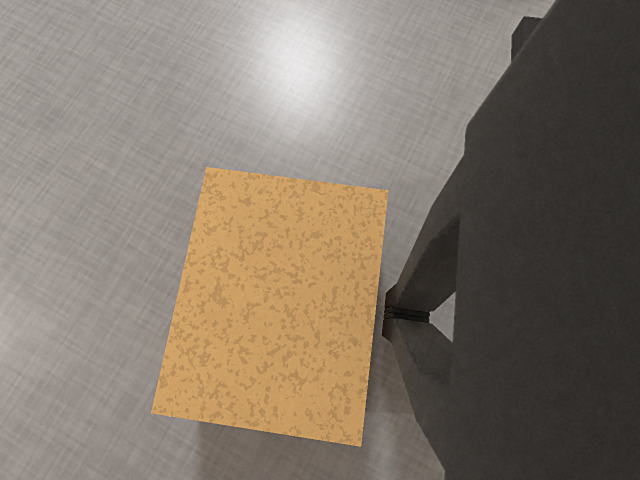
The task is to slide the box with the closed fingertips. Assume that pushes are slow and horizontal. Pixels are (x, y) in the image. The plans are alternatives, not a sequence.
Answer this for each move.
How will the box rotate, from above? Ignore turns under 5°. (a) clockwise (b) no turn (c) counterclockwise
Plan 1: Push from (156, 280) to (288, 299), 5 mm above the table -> b
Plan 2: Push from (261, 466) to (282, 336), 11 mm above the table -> b
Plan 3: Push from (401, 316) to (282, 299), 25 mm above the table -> b
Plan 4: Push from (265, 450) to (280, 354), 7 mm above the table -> b
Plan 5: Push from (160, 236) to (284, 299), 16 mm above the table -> b
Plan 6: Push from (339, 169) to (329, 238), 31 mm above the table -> a
